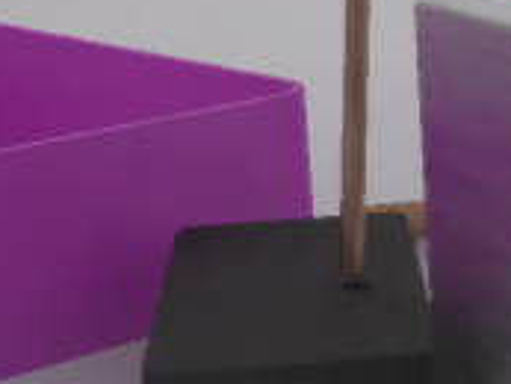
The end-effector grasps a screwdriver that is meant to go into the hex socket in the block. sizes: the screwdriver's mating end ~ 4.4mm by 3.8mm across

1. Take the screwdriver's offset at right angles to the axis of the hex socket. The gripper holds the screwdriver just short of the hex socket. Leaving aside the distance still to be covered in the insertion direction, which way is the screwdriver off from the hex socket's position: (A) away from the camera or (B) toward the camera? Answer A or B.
A
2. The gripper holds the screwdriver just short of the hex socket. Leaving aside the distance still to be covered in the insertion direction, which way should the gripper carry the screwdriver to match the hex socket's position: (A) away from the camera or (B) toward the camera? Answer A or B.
B
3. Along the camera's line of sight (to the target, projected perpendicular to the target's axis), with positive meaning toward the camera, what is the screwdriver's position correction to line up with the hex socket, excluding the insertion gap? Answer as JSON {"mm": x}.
{"mm": 4.0}
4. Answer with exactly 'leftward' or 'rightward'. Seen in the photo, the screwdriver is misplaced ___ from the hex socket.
leftward
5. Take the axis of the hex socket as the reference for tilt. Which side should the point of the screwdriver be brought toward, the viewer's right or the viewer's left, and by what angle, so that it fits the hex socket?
The viewer's right, 4.8°
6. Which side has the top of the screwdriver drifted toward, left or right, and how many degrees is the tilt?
Right, 4.8°
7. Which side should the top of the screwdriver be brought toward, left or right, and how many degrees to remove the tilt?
Left, 4.8°
